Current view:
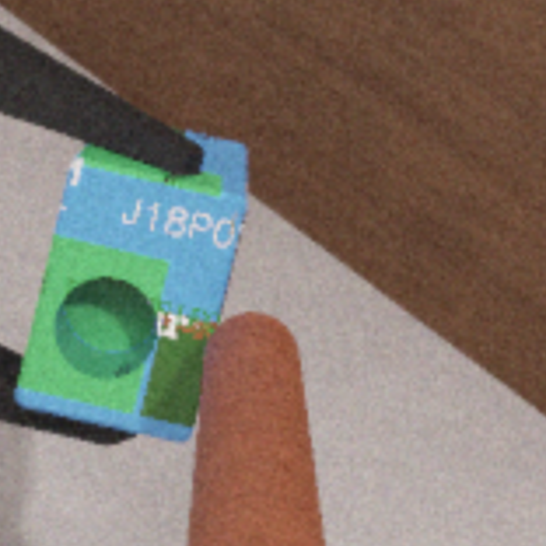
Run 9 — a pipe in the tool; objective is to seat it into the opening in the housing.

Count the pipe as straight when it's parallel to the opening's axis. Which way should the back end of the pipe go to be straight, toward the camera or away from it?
Away from the camera, by 1.8°.
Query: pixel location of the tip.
(251, 359)
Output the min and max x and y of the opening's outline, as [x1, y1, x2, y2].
[54, 277, 157, 379]
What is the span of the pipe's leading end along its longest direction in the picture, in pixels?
96 px
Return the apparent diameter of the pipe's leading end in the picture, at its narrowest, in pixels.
95 px
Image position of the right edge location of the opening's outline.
(157, 335)
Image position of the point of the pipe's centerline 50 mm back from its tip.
(254, 460)
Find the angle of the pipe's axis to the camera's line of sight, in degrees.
15.6°
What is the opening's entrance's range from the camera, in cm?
28.1 cm
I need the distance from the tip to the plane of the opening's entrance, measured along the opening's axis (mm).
10.8 mm
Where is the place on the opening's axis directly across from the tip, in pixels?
(100, 346)
